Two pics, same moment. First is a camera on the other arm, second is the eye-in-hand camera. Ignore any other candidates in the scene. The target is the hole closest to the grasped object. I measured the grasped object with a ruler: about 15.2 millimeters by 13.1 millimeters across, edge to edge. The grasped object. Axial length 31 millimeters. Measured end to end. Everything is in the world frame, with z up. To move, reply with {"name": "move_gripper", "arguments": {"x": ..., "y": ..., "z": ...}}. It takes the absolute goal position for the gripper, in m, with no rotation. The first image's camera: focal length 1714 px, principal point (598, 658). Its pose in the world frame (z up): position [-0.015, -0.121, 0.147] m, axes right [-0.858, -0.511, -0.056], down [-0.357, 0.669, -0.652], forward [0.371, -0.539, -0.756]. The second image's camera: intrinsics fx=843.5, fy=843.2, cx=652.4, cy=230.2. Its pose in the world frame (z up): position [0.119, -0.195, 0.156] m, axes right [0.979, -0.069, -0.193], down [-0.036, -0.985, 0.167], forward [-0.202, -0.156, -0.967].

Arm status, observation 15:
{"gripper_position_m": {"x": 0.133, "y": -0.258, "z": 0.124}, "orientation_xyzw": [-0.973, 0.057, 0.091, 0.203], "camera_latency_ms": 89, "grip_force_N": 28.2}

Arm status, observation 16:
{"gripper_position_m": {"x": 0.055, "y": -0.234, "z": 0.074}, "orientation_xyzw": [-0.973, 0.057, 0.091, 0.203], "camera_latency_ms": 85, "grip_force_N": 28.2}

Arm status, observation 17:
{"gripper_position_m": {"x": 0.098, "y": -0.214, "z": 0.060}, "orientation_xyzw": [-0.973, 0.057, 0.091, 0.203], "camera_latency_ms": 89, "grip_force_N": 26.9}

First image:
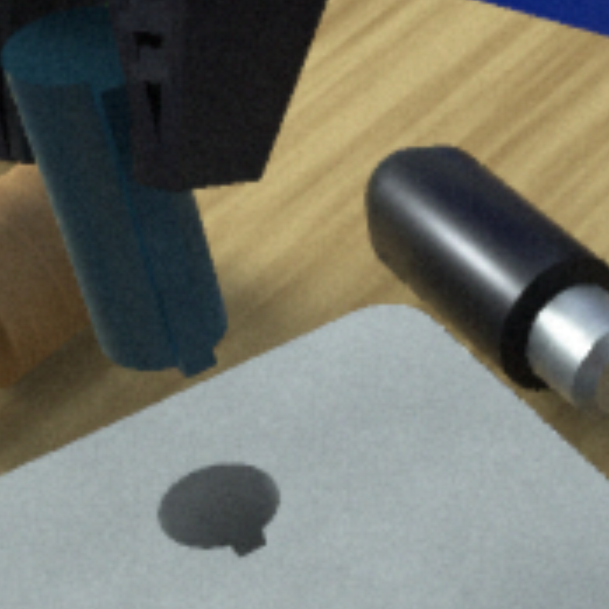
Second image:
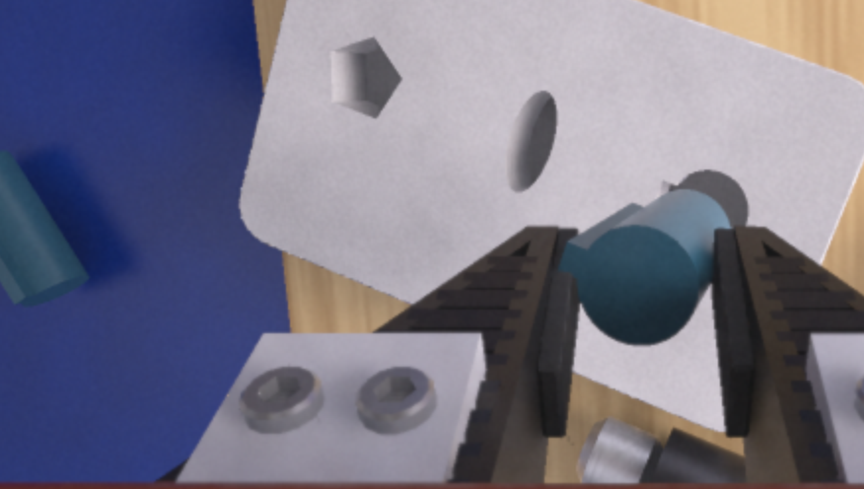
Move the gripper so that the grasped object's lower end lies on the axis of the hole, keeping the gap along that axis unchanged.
{"name": "move_gripper", "arguments": {"x": 0.098, "y": -0.214, "z": 0.060}}
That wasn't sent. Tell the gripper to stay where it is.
{"name": "move_gripper", "arguments": {"x": 0.098, "y": -0.214, "z": 0.060}}
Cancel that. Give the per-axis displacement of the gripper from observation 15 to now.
{"x": -0.035, "y": 0.044, "z": -0.064}
